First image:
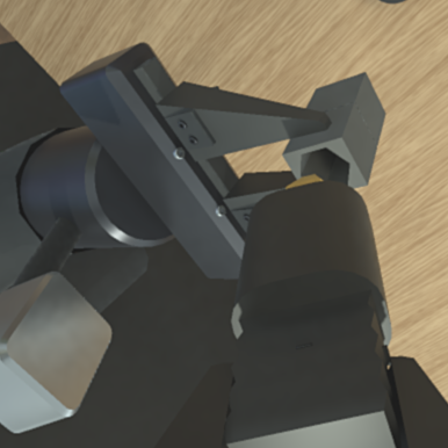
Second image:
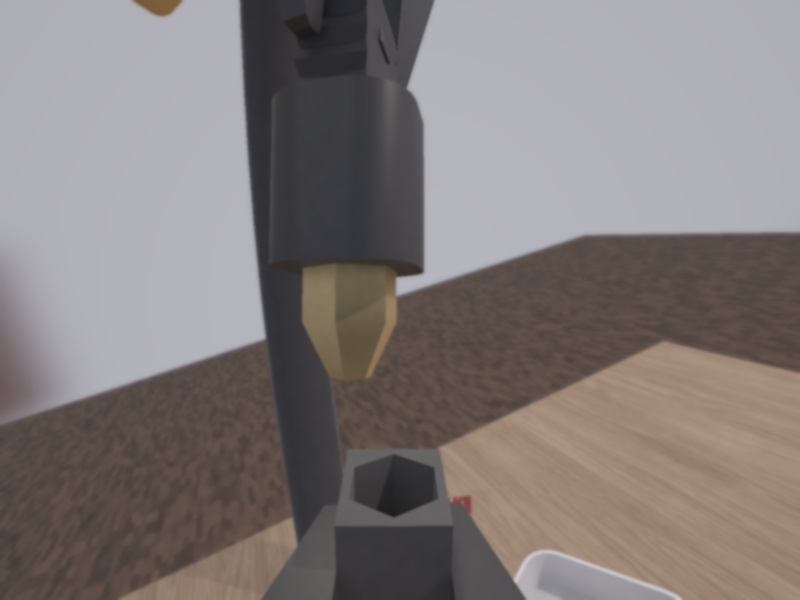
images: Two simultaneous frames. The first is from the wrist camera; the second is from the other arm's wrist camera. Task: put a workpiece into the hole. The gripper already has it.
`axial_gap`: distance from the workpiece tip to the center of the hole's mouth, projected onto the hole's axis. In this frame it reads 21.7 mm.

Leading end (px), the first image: (311, 185)
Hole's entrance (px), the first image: (324, 170)
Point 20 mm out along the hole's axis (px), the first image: (310, 207)
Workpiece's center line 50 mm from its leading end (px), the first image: (312, 306)
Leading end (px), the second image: (350, 377)
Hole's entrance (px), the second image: (393, 482)
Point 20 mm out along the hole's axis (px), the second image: (394, 396)
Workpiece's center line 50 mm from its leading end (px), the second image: (352, 148)
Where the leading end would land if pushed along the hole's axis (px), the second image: (352, 466)
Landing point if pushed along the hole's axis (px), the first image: (326, 146)
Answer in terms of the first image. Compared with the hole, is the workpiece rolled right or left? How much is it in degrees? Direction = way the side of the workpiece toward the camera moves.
Right, 11.8°
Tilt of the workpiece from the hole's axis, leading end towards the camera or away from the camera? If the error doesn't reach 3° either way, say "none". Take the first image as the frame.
Away
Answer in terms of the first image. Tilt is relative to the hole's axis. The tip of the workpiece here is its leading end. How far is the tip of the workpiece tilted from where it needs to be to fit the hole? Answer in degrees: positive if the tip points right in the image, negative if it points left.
-12.3°
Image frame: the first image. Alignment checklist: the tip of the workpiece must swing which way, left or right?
right
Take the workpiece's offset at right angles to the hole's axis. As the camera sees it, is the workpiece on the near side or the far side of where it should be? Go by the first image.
the near side
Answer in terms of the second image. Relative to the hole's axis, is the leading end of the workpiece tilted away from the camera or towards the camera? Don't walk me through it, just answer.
Towards
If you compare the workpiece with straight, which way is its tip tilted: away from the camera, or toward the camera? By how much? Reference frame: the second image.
Toward the camera, 17.1 degrees
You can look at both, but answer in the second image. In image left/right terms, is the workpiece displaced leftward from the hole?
Yes
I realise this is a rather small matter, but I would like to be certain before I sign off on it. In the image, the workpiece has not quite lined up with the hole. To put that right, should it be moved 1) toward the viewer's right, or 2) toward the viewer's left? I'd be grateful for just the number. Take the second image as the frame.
1
